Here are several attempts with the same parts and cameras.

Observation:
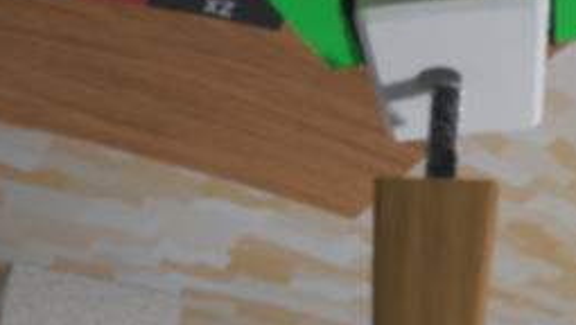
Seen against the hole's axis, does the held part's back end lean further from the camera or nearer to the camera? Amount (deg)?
19 degrees further
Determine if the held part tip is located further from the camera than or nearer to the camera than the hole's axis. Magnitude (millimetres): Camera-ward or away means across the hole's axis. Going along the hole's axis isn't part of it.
0.6 mm further
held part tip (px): (448, 86)

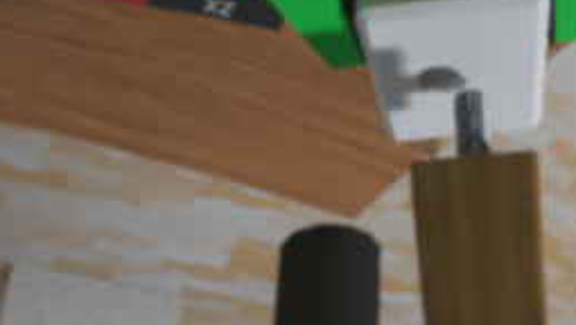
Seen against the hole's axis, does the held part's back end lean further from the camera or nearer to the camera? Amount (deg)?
3 degrees nearer
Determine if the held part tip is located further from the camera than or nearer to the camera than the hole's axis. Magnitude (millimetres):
1.5 mm further
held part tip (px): (470, 97)

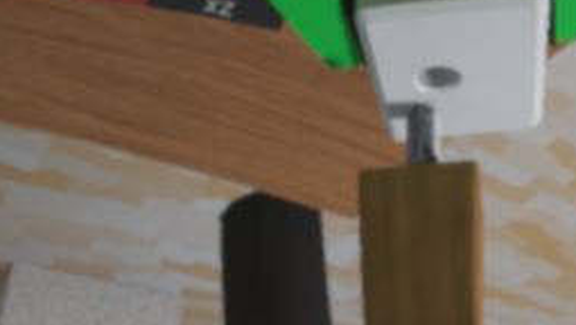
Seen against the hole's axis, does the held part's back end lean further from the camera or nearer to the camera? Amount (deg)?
4 degrees nearer
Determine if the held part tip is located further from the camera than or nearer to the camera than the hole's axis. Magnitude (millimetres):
9.8 mm further
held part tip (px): (422, 111)

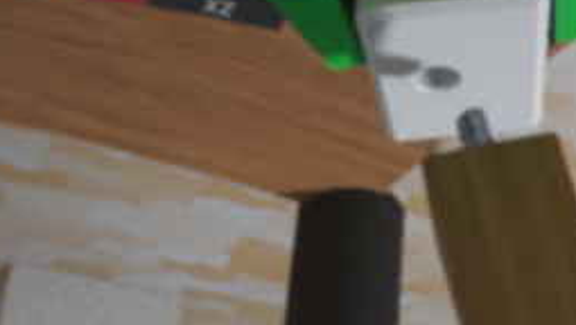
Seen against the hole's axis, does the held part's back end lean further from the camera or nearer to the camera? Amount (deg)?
20 degrees nearer
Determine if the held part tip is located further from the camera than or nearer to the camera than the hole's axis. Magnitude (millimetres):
3.8 mm nearer
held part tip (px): (473, 120)

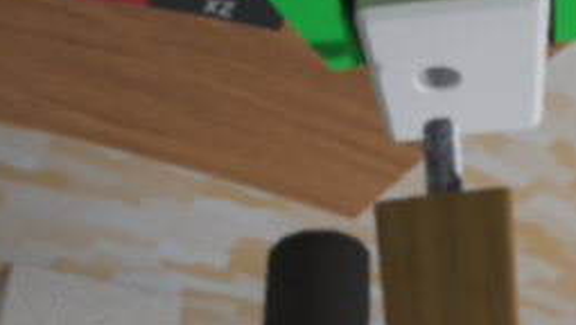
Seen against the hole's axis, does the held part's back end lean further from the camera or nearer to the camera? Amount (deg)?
2 degrees nearer
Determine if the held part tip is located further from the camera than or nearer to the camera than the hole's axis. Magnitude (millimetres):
4.6 mm nearer
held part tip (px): (440, 125)

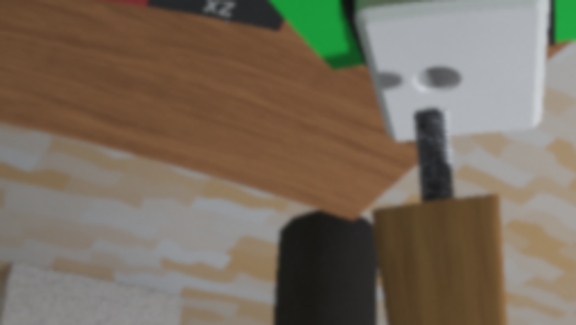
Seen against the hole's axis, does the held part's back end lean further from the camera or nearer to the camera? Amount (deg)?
13 degrees further
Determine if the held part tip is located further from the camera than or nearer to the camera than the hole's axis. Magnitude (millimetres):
1.0 mm nearer
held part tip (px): (430, 112)

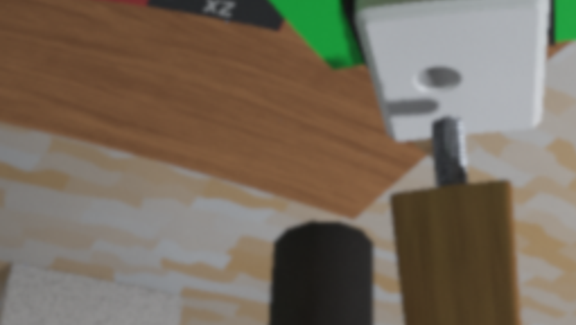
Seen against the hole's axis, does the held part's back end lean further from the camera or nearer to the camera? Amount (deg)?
0 degrees
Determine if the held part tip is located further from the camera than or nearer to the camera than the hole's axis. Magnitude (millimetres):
8.9 mm further
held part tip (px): (446, 123)

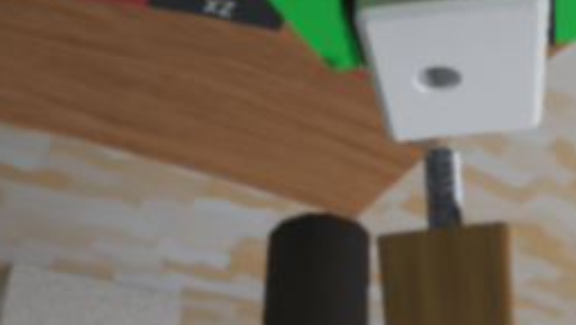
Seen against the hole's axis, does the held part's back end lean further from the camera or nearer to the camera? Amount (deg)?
0 degrees
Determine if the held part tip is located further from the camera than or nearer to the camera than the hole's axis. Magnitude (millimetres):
0.0 mm
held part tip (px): (441, 153)
